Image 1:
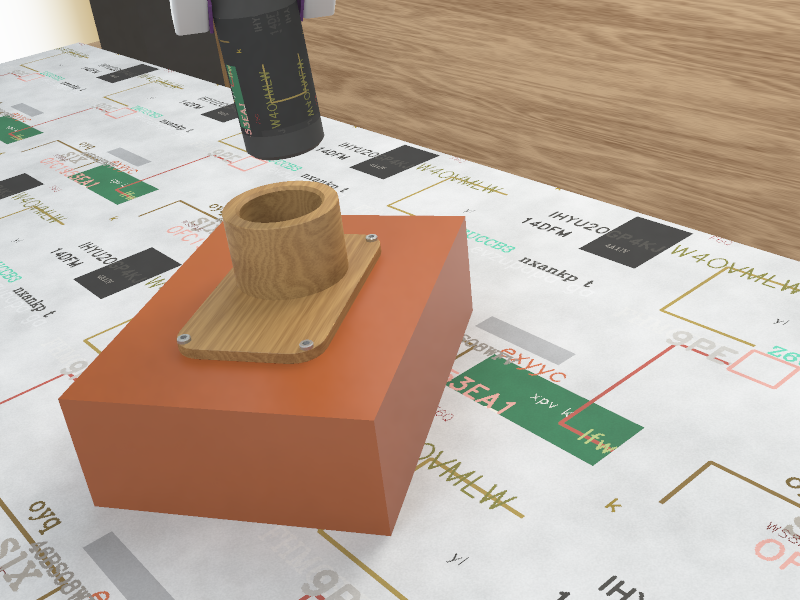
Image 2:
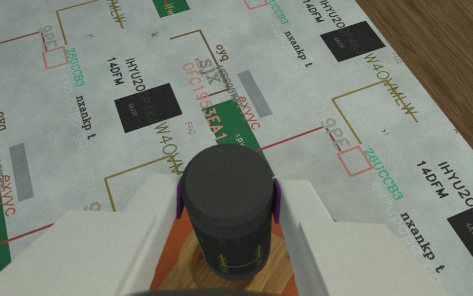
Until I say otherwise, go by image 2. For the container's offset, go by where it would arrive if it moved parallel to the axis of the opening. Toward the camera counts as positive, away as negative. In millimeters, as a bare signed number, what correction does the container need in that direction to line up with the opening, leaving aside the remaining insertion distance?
-1
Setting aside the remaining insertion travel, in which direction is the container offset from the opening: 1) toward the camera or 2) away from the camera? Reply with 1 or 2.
1
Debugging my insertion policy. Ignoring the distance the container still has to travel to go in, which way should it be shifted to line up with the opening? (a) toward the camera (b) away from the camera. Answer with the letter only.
b
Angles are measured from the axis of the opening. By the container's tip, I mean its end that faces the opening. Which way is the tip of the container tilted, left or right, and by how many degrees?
Right, 3 degrees
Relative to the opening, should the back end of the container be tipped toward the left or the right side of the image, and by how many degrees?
Toward the right side, 3 degrees
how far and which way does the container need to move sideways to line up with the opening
7 mm left
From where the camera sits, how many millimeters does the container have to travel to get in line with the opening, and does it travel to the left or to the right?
7 mm, to the left
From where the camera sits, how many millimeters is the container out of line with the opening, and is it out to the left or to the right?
7 mm, to the right
